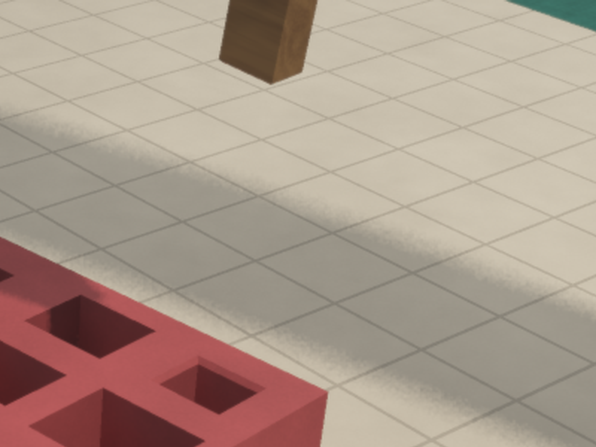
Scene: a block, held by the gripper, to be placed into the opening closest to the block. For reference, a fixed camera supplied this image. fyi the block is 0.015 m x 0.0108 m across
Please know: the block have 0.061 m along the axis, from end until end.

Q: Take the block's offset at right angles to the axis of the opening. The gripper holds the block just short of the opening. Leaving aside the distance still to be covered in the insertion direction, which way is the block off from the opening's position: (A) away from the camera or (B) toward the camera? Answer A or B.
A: B

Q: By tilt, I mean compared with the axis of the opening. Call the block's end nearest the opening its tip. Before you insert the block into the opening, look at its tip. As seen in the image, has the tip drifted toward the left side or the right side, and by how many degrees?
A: The left side, 5 degrees

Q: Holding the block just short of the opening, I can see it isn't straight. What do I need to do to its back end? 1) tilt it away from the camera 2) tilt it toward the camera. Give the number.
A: 1

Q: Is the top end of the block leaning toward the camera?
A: Yes

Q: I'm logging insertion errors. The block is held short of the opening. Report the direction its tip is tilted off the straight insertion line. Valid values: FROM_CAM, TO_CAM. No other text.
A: FROM_CAM

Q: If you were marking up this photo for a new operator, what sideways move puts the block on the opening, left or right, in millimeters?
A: Left, 4.4 mm
